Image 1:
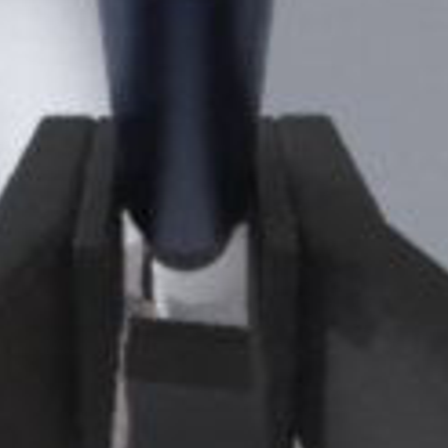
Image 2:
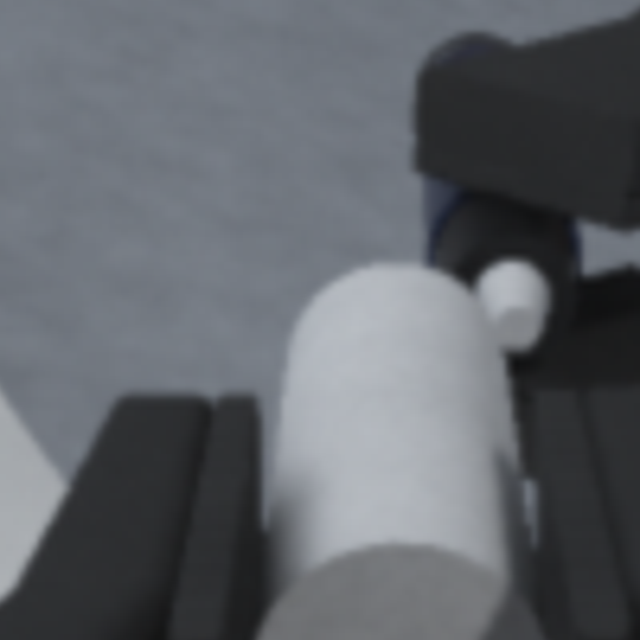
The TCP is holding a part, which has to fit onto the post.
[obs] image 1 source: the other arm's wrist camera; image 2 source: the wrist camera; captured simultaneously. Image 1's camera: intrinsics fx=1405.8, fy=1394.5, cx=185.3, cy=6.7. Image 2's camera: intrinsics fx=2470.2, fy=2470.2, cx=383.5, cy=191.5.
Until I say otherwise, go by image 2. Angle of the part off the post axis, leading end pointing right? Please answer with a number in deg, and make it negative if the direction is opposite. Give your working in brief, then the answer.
Leading end at [395, 367]
30 mm back along its center line: [398, 537]
If it were straight, that would be at [398, 537]
The difference has a component of 0.4 px right
At about 18.07 px/mm, that's 0.4 / 18.07 = 0.0 mm
Its rear end leans asin(0.0 / 30) = 0° that way
So: 0

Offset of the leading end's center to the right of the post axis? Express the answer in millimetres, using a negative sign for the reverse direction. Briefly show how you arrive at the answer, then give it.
Leading end at [395, 367], post at [517, 327]
Gap along the axis ≈ 1.0 mm
Pushed straight on, it lands at [395, 362]
Its miss has a component of 124.3 px left
Scale that way ≈ 14.85 px/mm
Offset = 124.3 / 14.85 = 8.4 mm
So: -8.4

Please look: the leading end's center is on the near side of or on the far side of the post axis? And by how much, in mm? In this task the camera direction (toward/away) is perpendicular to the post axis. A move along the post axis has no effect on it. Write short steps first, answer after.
Image 2: leading end at [395, 367], post at [517, 327]
Image 1: leading end at [215, 177], post at [185, 247]
Let g be the gap along the axis, d the offset away from image 2's camera, and s the offset to the right in image 2
s ≈ -8.4 mm
In image 2 it looks 1.2 mm out along the axis: 0.3 g + 0.95 d + 0.08 s = 1.2
In image 1 it looks 3.2 mm across the axis (right is positive): 0.98 d - 0.18 s = 3.2
Solving: g = 0.8 mm, d = 1.7 mm
So: far side, 1.7 mm
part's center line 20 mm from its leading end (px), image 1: [212, 234]
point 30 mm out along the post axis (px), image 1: [185, 319]
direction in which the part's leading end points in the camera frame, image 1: [0.00, -0.45, -0.89]
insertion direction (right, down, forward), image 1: [0.00, -0.45, -0.89]
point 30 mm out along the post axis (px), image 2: [545, 489]
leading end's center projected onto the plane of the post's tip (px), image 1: [216, 174]

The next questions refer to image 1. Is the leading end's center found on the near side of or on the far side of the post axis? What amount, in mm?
far side, 8.0 mm
